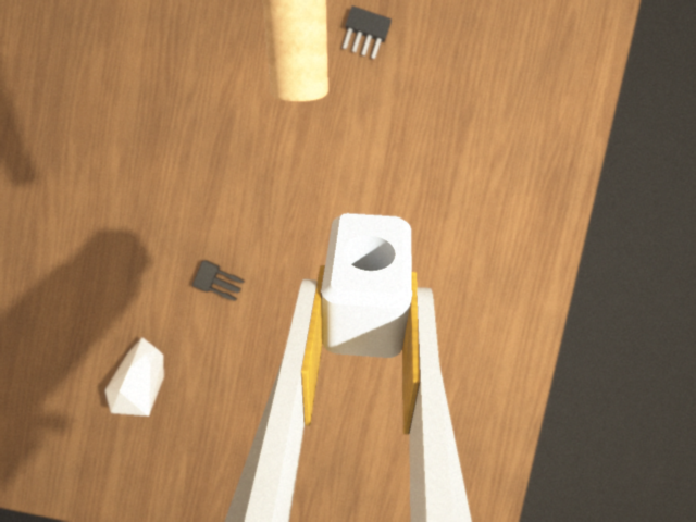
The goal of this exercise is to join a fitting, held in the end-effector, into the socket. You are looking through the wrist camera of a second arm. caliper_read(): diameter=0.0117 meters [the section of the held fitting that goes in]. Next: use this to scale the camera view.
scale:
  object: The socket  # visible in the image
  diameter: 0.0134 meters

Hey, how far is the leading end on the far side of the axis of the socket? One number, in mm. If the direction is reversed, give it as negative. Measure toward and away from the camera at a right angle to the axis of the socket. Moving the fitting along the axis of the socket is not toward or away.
4
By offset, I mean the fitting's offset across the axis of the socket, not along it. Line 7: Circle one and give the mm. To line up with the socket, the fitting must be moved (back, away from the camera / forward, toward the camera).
Forward, toward the camera, 4 mm
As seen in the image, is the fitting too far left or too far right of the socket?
Too far left
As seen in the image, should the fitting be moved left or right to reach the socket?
Right
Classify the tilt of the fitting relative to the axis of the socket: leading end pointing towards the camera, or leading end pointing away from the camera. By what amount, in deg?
Towards, 11.2°
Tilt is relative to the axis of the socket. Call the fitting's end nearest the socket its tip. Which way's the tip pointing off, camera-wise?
Toward the camera.
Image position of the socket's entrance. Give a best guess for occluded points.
x=369, y=252
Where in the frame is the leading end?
x=299, y=93
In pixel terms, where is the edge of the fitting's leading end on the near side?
x=297, y=101
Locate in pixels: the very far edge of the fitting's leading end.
x=301, y=86
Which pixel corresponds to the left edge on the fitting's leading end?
x=272, y=93
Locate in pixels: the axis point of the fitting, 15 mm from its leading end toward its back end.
x=295, y=12
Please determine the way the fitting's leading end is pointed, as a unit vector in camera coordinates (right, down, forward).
[0.00, 0.84, 0.55]
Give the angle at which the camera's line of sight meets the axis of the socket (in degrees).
46.8°
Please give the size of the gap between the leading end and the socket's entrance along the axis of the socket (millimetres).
41 mm
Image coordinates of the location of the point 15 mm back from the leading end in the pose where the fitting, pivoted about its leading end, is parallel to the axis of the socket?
x=295, y=16
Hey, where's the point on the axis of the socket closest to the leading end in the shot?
x=380, y=104
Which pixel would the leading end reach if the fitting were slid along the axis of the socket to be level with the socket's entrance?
x=306, y=241
